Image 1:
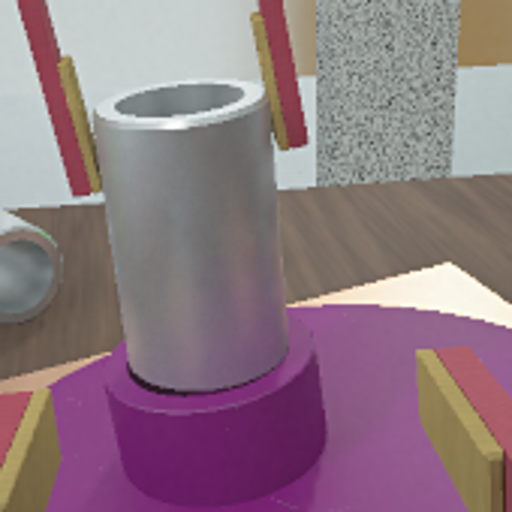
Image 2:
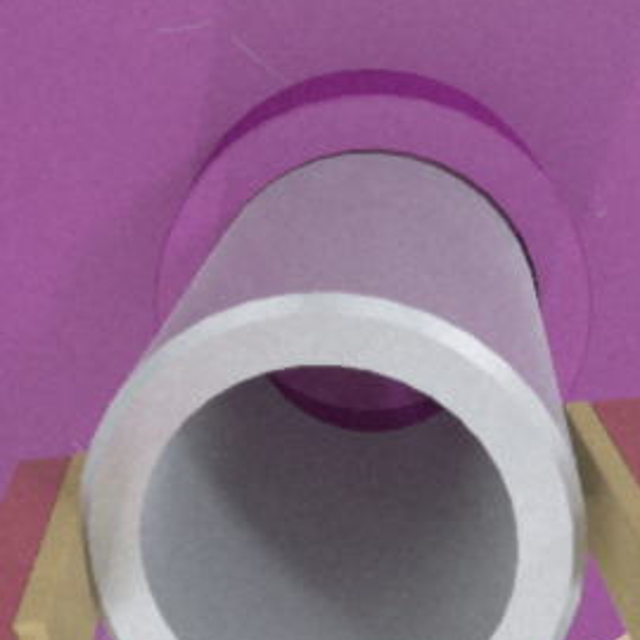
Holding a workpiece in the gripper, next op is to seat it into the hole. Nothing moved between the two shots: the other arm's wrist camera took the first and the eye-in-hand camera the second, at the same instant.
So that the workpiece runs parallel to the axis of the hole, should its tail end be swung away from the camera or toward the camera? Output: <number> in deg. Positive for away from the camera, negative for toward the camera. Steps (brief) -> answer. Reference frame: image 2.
If it were straight, the workpiece would be seen about 17° from end-on
It's seen about 17° from end-on
Its tail end leans 17 - 17 = 0°
Answer: 0
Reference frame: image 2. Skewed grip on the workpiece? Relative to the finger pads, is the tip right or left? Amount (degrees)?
7° right
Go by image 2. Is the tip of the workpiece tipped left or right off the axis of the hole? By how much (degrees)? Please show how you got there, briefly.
Tip at (368, 317)
50 mm back along its center line: (332, 511)
If it were straight, that would be at (373, 517)
The difference has a component of 40.7 px left
At about 13.82 px/mm, that's 40.7 / 13.82 = 2.9 mm
Its tail end leans asin(2.9 / 50) = 3° that way, so its tip points right
Answer: 3° right
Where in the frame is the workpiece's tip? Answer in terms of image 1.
(208, 347)
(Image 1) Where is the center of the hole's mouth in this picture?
(207, 352)
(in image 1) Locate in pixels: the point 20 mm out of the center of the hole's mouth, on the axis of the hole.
(192, 270)
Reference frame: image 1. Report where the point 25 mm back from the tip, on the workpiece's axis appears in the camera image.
(196, 242)
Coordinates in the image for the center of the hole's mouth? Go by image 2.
(371, 313)
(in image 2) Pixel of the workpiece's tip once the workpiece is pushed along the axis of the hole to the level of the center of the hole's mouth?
(368, 313)
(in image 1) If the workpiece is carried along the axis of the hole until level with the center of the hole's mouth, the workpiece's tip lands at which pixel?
(209, 352)
